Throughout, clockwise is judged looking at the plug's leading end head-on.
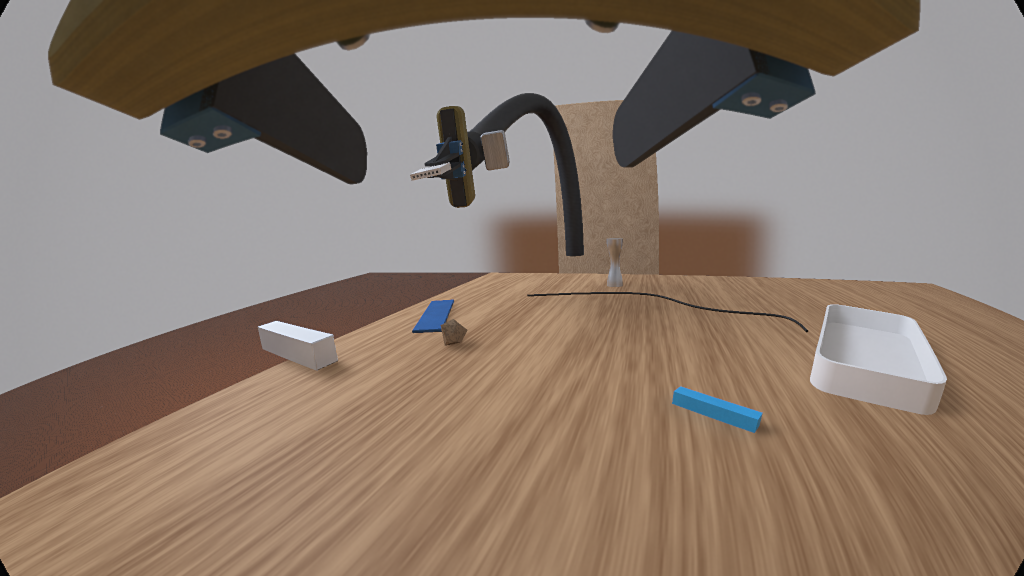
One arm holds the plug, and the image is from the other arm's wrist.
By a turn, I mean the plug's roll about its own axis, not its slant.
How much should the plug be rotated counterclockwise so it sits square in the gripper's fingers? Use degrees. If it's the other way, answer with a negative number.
-5
